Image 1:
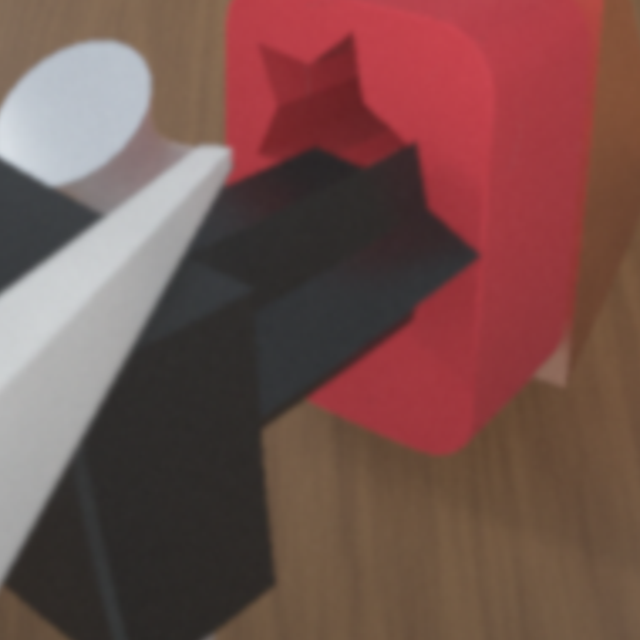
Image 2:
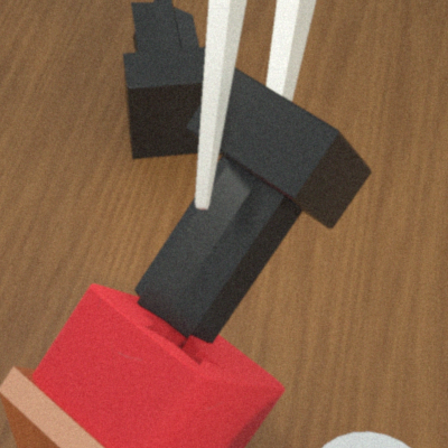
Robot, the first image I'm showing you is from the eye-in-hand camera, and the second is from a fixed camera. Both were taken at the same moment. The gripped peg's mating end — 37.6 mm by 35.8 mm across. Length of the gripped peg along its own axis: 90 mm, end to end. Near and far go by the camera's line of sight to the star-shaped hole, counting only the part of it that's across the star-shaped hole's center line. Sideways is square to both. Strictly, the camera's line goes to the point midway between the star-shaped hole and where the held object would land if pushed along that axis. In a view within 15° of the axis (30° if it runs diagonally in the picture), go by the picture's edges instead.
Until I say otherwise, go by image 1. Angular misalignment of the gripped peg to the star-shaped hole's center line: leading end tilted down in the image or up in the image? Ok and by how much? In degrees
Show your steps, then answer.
Leading end at [388, 223]
50 mm back along its center line: [191, 337]
If it were straight, that would be at [190, 336]
The difference has a component of 1.6 px down in the image
At about 6.89 px/mm, that's 1.6 / 6.89 = 0.2 mm
Its tail end leans asin(0.2 / 50) = 0° that way
Answer: 0°
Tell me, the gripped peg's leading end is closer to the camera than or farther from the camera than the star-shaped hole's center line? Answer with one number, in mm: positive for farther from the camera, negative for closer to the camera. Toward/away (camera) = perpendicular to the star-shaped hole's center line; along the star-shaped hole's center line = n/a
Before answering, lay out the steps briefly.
Image 1: leading end at [388, 223], star-shaped hole at [322, 122]
Image 2: leading end at [169, 319], star-shaped hole at [180, 341]
Let g be the gap along the axis, d the offset away from image 1's camera, and s the offset downward in image 1
s ≈ 22.2 mm
In image 1 it looks -2.9 mm out along the axis: 0.68 g + 0.73 d - 0.06 s = -2.9
In image 2 it looks 4.8 mm out along the axis: 0.98 g + 0.04 d + 0.17 s = 4.8
Solving: g = 1.2 mm, d = -3.2 mm
Answer: -3.2
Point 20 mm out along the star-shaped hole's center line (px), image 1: [249, 152]
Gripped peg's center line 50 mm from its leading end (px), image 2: [242, 209]
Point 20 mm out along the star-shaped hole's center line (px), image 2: [211, 296]
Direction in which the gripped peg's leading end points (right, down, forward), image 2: [-0.55, 0.82, 0.16]
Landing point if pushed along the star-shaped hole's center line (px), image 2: [167, 321]
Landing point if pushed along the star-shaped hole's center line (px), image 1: [392, 221]
